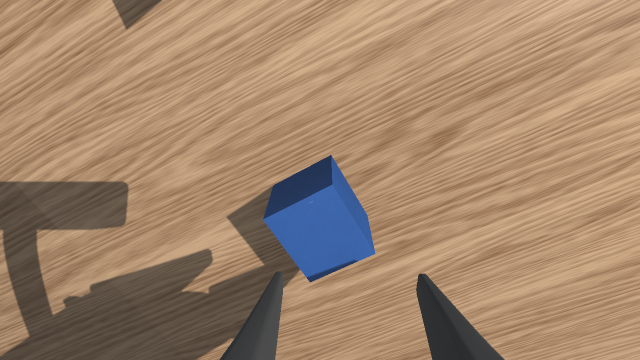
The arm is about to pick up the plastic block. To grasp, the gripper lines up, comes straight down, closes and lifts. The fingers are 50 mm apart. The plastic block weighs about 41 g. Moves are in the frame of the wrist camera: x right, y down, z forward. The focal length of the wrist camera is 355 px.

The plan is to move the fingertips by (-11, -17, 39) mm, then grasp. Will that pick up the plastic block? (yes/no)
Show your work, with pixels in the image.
Open fingertips: (269, 221) and (373, 222)
Their height above the table: 18 mm
Way in: clear.
The fingers overlap it by 15 mm from their tips.
Width at the pads: 46 mm
Once gripped, the pads press on it about 10° from head-on.
Weight: about 41 g
Center of mass: (320, 217), 3 mm horizontally from the middle of where it's gripped
The pads can hold that.
Answer: yes

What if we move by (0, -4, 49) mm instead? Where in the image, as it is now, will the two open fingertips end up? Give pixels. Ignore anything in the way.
(292, 246) and (390, 247)
